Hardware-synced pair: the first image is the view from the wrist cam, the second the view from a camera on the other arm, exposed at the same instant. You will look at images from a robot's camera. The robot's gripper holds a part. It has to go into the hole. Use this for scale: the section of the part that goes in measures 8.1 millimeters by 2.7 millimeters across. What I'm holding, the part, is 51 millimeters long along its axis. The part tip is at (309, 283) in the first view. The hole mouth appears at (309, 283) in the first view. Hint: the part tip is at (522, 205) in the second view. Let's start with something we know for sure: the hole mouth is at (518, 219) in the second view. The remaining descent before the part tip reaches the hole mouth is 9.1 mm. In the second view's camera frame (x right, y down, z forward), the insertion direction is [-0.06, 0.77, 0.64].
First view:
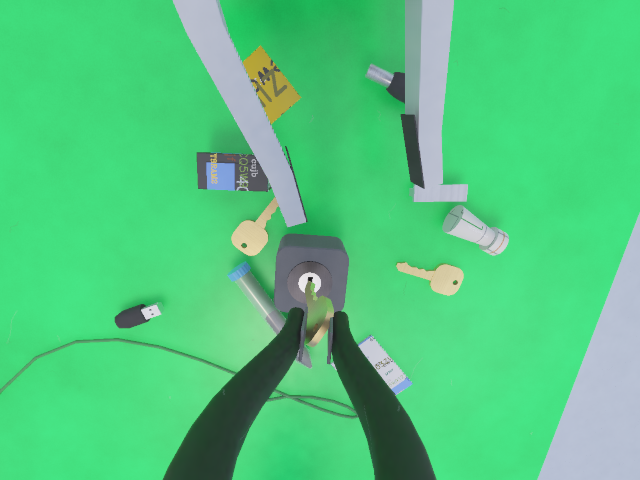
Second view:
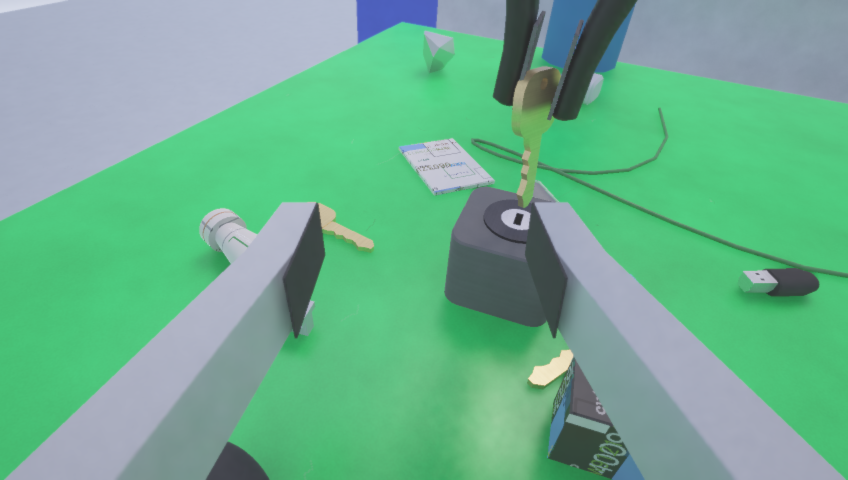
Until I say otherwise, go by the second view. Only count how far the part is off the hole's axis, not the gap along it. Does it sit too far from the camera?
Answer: No.

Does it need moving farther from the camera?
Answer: Yes.

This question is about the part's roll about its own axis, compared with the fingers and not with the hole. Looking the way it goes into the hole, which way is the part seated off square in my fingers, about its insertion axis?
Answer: Clockwise
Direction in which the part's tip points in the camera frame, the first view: [-0.13, -0.35, 0.93]

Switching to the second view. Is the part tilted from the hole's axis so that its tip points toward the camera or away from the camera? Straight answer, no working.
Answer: Toward
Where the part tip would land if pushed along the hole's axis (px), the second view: (518, 224)

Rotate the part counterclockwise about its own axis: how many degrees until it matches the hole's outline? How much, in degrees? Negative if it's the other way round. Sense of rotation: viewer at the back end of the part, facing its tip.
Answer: +27

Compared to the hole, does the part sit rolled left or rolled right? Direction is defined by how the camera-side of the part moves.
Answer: Left
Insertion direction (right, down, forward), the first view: [-0.04, -0.25, 0.97]

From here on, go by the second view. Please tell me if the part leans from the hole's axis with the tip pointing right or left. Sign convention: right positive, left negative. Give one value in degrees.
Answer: +5
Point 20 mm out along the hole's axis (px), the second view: (528, 177)
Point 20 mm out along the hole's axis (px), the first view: (310, 296)
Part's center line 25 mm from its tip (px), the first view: (313, 305)
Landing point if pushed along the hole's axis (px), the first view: (309, 277)
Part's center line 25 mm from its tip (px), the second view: (531, 144)

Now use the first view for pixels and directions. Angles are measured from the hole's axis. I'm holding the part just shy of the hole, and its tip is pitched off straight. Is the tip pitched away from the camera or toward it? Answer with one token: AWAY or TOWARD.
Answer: TOWARD

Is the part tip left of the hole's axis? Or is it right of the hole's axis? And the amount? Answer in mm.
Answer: 0.2 mm left
